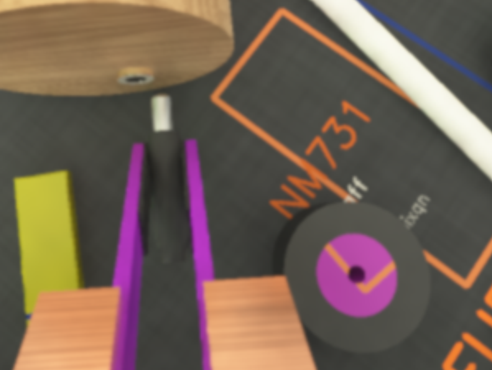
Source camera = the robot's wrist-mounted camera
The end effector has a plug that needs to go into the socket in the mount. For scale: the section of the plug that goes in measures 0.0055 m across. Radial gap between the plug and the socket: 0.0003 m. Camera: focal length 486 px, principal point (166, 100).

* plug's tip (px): (160, 96)
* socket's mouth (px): (135, 79)
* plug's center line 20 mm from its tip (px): (166, 166)
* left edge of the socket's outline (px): (125, 80)
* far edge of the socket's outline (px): (136, 82)
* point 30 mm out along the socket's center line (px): (142, 188)
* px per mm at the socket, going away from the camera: 1.0
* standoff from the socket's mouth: 4.3 mm
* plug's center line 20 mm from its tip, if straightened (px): (165, 166)

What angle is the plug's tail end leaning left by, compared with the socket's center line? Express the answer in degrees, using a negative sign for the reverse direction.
-1
